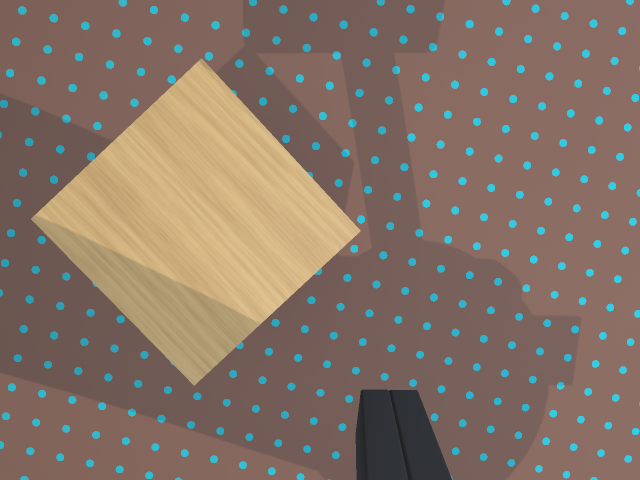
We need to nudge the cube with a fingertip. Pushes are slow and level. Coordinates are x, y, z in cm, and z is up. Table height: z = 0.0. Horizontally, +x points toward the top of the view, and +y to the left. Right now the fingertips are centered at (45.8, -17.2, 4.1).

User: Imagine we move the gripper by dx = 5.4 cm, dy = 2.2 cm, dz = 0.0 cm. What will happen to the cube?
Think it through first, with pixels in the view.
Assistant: The push goes from (384, 408) to (299, 198).
In the view, it goes mostly up.
The center of mass is at (222, 224). Projected to the push's height, it's at (210, 224).
The push's line passes right of the center of mass.
Pushing up, right of the center of mass, turns it counterclockwise.
Answer: It slides, and turns counterclockwise by about 35° (seen from above).

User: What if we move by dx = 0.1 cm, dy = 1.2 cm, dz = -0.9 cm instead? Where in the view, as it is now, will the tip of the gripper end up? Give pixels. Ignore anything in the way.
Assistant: (335, 391)

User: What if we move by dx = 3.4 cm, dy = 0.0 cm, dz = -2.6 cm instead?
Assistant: (370, 266)

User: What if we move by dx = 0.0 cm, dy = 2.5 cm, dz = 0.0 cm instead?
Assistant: (288, 410)

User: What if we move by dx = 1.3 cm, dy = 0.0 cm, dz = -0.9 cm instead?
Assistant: (379, 350)

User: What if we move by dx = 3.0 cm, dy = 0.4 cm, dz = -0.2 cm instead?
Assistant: (367, 294)

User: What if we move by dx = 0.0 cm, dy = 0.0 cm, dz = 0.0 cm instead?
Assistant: (384, 408)
